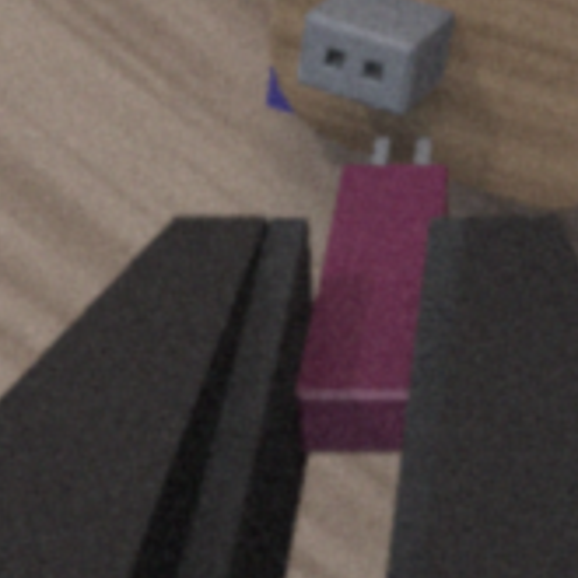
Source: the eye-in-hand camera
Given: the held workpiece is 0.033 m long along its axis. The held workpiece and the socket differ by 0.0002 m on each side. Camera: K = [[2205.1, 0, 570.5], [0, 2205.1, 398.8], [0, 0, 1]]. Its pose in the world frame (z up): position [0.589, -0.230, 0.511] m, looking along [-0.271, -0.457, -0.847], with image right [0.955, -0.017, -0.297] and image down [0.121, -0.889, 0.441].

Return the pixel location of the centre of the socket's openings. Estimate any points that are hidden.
(353, 66)
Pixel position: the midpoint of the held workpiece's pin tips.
(403, 144)
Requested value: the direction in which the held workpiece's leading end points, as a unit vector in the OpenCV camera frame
[0.00, -0.52, 0.86]
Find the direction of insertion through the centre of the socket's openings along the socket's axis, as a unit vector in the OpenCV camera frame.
[0.30, -0.44, 0.85]
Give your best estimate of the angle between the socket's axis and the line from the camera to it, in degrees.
29°
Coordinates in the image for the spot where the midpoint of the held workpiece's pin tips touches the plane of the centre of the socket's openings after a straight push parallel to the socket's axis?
(407, 140)
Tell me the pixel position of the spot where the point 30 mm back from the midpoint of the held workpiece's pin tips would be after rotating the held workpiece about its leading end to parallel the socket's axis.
(186, 351)
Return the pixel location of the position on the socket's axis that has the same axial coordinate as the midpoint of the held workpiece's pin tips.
(349, 69)
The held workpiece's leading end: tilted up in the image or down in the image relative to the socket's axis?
up
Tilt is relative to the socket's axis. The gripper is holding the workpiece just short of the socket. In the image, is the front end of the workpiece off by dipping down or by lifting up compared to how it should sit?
up
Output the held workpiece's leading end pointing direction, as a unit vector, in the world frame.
[-0.29, 0.07, -0.95]
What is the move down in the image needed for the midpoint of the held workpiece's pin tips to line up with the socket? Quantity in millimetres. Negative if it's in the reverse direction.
-4.5
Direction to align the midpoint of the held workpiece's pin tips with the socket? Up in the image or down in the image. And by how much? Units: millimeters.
up, 4.5 mm
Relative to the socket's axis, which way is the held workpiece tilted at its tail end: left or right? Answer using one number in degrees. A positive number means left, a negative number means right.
-17
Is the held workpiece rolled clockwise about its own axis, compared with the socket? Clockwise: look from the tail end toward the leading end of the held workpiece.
no
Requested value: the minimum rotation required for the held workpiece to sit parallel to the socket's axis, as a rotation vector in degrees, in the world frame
[-4, -17, 0]
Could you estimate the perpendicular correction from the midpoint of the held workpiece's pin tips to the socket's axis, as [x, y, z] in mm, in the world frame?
[-3.3, 4.5, 0.0]
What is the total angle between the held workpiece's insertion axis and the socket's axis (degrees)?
18°
